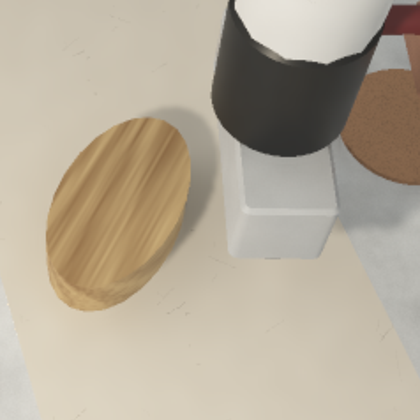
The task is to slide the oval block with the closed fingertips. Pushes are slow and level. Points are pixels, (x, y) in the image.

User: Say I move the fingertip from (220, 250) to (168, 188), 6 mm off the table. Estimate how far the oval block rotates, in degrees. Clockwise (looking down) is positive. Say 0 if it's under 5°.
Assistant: -27
